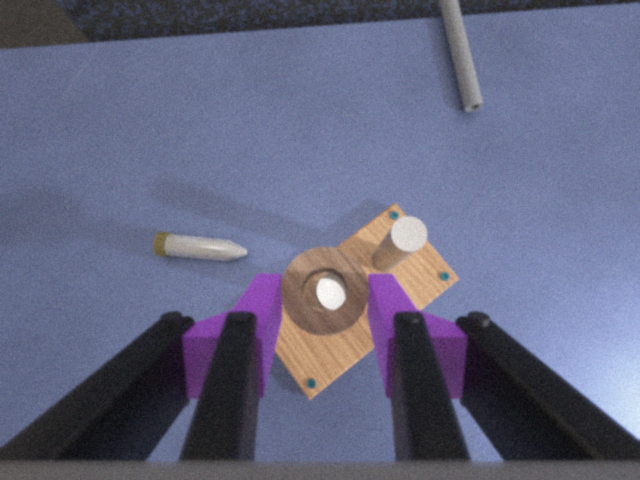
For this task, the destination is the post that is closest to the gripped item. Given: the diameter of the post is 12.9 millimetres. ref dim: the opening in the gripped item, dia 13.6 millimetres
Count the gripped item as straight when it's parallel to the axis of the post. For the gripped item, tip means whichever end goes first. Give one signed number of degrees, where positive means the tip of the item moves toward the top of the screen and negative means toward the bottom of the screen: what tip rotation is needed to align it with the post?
7
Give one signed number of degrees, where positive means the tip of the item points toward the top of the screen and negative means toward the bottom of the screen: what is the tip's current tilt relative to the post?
-7
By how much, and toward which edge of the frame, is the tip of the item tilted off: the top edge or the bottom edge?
7° toward the bottom edge
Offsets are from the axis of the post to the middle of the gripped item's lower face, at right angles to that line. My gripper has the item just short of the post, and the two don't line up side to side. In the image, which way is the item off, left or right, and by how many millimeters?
Left, 3.7 mm
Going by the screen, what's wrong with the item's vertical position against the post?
It's low
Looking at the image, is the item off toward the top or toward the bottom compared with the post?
It's off toward the bottom of the image.
